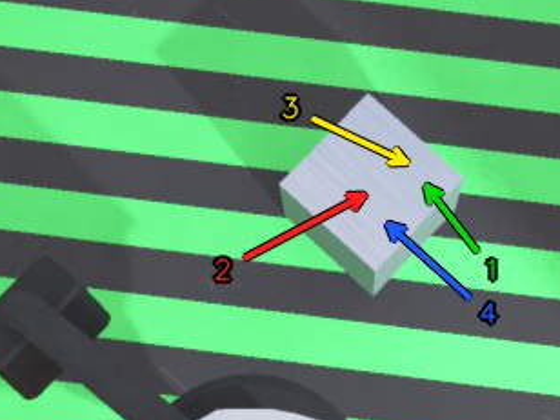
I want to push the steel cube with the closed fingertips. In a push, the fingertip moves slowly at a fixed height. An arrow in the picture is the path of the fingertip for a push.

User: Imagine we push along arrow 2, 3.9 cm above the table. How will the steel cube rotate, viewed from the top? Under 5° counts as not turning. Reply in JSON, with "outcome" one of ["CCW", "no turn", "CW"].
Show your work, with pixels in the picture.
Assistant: The push goes from (245, 257) to (364, 195).
In the picture, it goes mostly right.
The center of mass is at (370, 197). Projected to the push's height, it's at (371, 190).
The push's line passes through the center of mass.
Pushing right, through the center of mass, slides it with almost no turn.
Answer: {"outcome": "no turn"}
